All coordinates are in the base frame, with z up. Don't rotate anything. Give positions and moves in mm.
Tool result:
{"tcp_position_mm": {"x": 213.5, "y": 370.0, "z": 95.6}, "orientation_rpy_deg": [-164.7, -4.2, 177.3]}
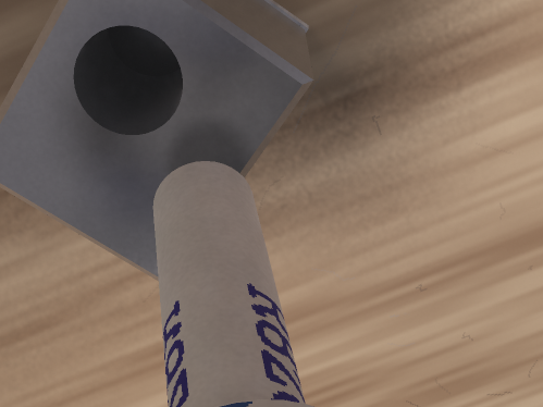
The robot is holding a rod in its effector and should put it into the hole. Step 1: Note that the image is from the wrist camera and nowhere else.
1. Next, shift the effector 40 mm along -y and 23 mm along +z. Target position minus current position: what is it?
{"x": 0.0, "y": -40.0, "z": 23.0}
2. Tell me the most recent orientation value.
[-164.7, -4.2, 177.3]
